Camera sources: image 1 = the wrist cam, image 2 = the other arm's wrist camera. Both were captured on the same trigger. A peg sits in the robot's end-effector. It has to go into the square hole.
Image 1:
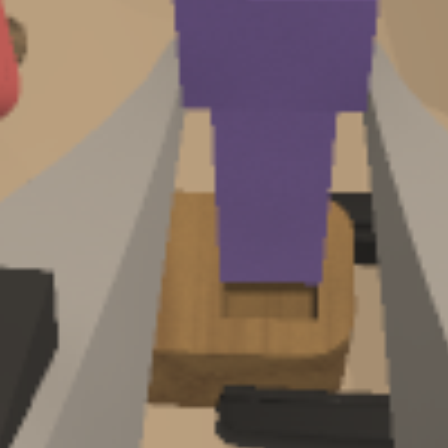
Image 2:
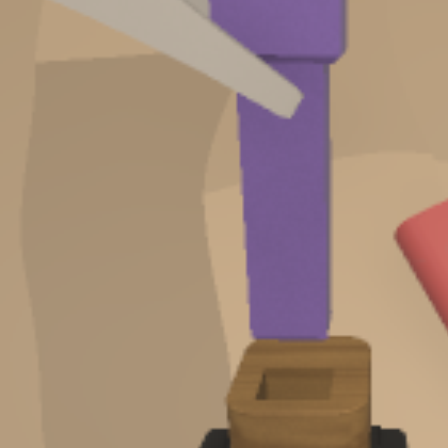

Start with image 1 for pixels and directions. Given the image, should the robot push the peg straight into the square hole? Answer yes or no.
Yes. It's lined up and straight, so guide it straight in.
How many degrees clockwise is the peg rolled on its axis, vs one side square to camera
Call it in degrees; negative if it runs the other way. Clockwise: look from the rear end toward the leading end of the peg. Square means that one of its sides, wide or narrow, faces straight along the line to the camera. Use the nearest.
0
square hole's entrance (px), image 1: [270, 275]
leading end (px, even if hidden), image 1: [271, 241]
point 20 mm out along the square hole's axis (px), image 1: [273, 210]
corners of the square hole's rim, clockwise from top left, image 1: [224, 232], [318, 234], [318, 319], [221, 317]
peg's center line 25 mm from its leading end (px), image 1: [273, 142]
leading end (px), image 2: [293, 327]
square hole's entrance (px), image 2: [296, 382]
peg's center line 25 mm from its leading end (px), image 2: [288, 186]
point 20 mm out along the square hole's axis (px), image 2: [290, 279]
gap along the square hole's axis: 10.9 mm
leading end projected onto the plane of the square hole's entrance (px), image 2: [296, 382]
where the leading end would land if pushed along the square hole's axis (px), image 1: [270, 275]
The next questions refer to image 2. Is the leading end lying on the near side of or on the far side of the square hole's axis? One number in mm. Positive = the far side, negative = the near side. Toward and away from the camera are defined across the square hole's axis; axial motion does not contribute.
0.0
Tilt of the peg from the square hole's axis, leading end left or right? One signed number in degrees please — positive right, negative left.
-1
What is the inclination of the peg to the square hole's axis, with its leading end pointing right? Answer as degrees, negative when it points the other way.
-1
